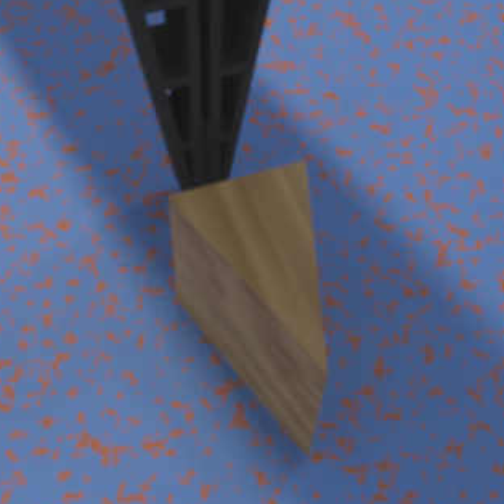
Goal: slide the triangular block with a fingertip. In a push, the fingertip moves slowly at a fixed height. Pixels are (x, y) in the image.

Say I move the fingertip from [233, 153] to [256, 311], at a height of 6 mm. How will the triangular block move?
It slides along with almost no turn.
